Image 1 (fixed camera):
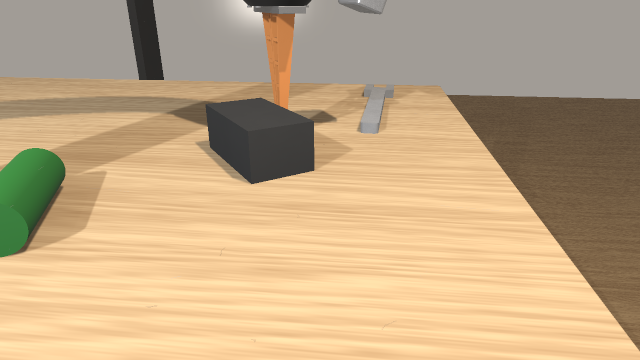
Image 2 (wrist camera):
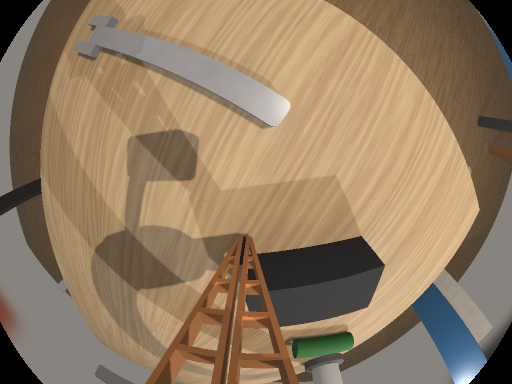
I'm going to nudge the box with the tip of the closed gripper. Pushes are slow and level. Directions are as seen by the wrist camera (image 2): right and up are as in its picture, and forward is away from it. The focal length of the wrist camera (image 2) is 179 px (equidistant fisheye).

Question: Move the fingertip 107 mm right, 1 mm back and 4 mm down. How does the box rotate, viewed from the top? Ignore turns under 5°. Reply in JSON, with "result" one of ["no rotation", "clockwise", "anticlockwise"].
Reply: {"result": "no rotation"}

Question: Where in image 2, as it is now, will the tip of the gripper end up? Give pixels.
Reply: (368, 237)
